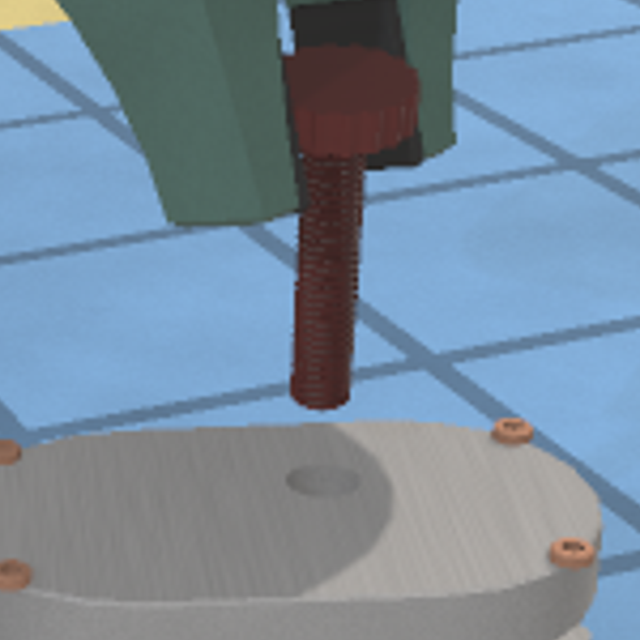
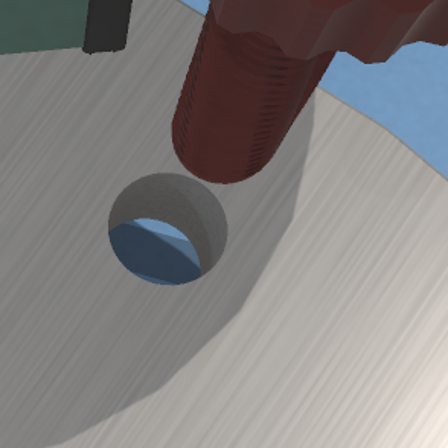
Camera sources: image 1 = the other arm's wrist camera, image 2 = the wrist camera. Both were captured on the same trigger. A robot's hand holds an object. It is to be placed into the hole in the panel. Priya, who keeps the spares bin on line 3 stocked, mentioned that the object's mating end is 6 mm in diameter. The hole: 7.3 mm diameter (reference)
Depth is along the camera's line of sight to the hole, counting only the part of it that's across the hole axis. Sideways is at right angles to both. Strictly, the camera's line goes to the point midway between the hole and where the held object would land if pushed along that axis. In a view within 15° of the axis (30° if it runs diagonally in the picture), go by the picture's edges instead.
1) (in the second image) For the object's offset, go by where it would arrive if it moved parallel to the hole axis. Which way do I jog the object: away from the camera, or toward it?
toward

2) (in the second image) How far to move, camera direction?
3.3 mm toward the camera.

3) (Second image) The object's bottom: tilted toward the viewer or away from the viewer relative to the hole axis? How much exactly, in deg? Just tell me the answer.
away, 8.0°

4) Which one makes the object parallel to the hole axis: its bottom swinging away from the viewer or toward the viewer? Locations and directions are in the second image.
toward

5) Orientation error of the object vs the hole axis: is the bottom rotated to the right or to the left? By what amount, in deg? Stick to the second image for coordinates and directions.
right, 1.3°
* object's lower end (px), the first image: (320, 395)
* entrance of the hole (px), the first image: (323, 480)
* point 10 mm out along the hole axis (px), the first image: (327, 386)
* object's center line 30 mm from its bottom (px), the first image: (336, 112)
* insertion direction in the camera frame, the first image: [0.04, 0.87, 0.50]
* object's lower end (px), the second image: (223, 134)
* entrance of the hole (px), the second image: (167, 228)
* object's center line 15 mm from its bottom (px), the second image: (272, 27)
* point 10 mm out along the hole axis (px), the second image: (202, 163)
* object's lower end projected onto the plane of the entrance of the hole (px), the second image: (195, 186)
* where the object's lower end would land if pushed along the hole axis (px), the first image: (317, 466)

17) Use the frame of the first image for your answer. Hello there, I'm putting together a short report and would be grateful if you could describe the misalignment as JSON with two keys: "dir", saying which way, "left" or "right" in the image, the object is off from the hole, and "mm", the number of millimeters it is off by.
{"dir": "left", "mm": 0.6}
